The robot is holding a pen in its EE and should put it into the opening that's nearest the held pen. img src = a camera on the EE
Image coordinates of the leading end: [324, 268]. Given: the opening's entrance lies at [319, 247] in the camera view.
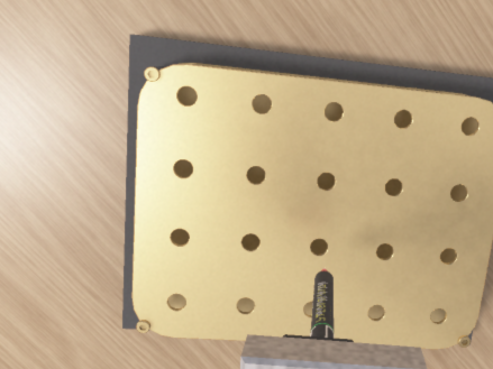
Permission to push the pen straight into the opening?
Not yet. Tilt the pen's back end 6 degrees right and 2 degrees away from the camera, pivoting on its leading end. Then slide it straight in.

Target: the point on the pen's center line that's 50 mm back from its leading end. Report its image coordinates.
[322, 319]

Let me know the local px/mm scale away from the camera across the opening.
2.1

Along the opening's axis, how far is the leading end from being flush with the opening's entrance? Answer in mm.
27.1 mm

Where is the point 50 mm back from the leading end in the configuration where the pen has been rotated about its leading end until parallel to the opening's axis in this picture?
[338, 321]

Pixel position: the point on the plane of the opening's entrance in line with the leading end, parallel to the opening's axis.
[319, 247]
